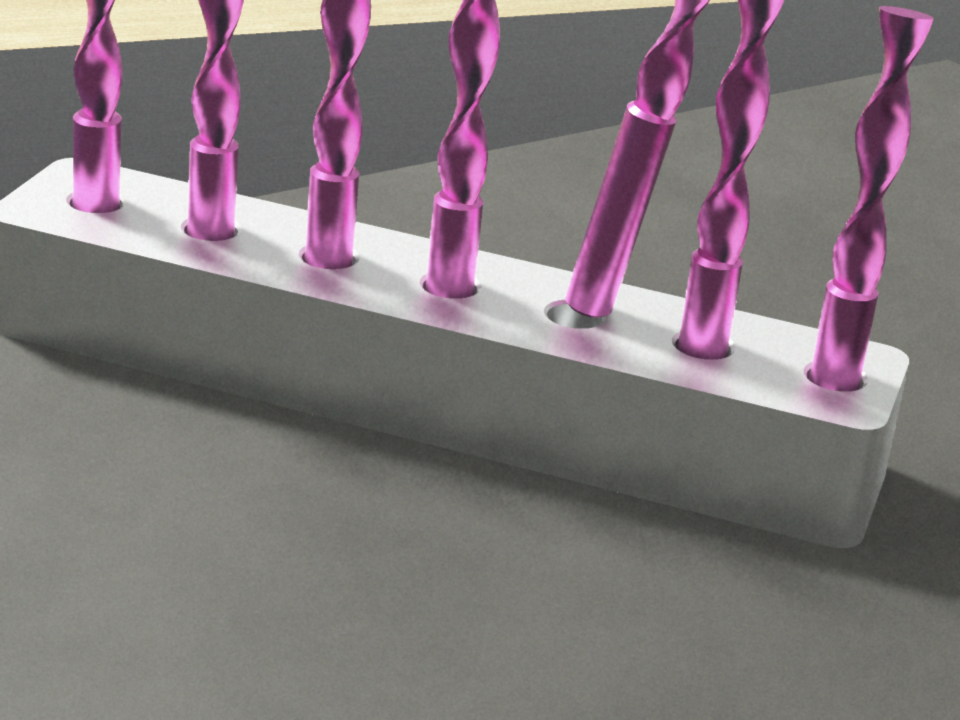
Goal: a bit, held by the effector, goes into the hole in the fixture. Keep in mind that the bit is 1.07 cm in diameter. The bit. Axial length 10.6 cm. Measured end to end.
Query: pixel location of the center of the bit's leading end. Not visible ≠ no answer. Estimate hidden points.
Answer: (587, 307)

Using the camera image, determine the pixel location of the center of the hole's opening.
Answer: (575, 313)

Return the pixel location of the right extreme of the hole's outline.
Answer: (602, 317)

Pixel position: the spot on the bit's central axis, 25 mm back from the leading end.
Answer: (621, 205)

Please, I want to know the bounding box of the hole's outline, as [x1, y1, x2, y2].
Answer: [547, 301, 602, 326]

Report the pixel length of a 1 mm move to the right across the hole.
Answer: 4.7

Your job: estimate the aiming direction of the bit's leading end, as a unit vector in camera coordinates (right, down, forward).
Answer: [-0.26, 0.85, 0.46]

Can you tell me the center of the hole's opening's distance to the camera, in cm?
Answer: 47.8 cm

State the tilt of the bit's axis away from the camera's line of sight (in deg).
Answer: 65°

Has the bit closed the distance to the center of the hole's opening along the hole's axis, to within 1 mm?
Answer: Yes

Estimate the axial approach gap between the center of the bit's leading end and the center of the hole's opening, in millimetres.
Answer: 0.9 mm

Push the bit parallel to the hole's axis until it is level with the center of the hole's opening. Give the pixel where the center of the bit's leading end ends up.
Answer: (586, 311)

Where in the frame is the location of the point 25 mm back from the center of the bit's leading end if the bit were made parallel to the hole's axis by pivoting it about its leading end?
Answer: (601, 202)

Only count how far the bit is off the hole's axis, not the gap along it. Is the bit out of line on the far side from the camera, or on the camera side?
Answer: On the far side from the camera, 1.9 mm.

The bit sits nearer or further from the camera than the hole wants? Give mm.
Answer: Further, 1.9 mm.
